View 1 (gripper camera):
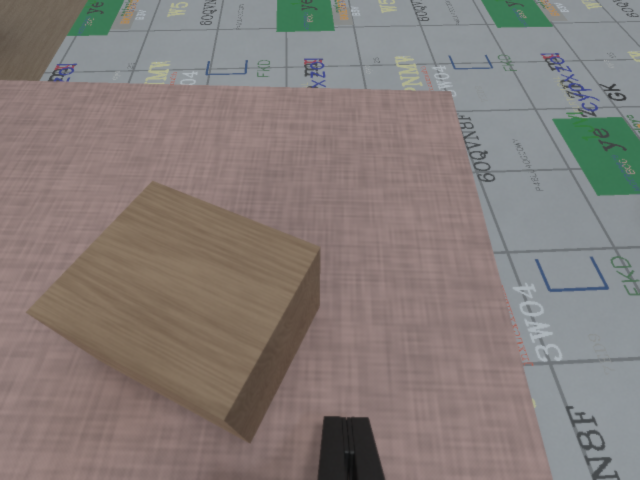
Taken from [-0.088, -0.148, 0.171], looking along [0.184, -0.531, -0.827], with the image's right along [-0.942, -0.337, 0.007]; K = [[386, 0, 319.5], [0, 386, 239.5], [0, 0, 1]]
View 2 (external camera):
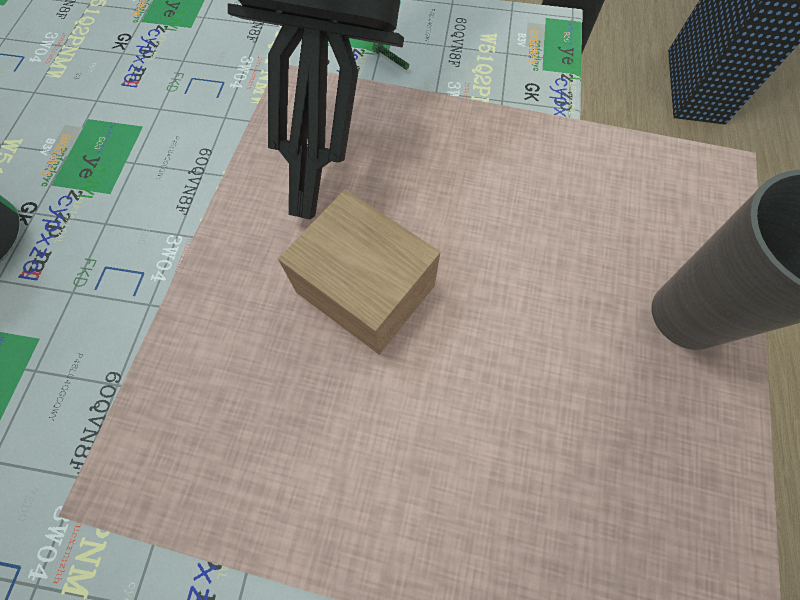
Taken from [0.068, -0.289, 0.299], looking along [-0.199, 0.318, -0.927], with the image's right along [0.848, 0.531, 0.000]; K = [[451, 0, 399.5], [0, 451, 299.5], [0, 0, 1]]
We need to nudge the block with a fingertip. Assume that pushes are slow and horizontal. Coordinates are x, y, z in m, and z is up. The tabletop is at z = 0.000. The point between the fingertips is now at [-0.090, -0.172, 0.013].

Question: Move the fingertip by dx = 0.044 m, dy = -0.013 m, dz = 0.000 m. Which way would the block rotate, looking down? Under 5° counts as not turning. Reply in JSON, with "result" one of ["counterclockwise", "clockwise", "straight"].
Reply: {"result": "straight"}
